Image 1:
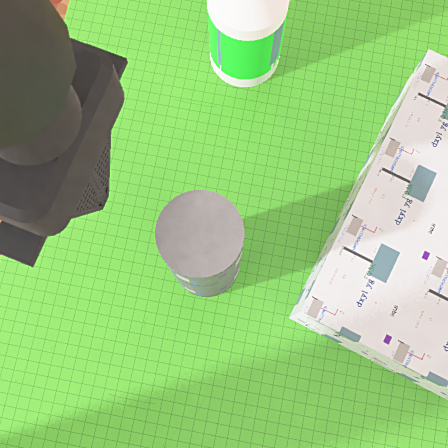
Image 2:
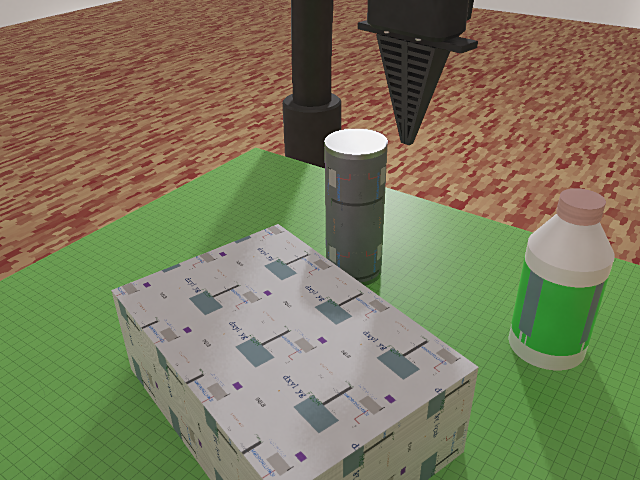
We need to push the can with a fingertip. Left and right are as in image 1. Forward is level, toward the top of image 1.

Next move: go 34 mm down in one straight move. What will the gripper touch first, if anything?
Nothing
